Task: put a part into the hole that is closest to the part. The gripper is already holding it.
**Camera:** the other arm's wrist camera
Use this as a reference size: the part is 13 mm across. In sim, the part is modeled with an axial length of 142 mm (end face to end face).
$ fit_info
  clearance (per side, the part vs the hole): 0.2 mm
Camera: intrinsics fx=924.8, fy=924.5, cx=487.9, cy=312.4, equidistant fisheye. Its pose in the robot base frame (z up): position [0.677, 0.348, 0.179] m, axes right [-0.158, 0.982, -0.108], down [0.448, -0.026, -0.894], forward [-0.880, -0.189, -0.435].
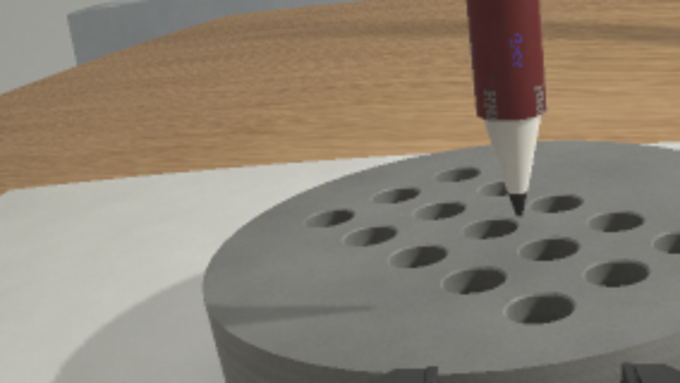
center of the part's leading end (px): [519, 215]
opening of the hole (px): [539, 307]
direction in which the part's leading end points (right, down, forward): [0.08, 0.88, 0.47]
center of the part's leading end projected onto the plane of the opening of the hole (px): [527, 299]
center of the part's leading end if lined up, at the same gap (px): [531, 221]
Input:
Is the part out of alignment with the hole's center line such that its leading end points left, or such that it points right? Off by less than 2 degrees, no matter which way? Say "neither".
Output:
neither
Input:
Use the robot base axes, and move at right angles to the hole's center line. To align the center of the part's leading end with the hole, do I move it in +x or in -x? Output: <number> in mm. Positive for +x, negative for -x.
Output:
3.6
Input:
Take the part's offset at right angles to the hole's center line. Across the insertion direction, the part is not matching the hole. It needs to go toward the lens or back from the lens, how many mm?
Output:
Toward the lens, 4.0 mm.
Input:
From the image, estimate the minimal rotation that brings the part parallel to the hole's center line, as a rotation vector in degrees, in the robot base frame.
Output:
[2, -2, 0]
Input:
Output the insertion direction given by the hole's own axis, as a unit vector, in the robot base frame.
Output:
[0.00, 0.00, -1.00]
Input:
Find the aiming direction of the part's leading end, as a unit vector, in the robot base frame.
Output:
[-0.03, -0.03, -1.00]
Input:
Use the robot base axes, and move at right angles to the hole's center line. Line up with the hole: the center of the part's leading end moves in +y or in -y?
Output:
+y
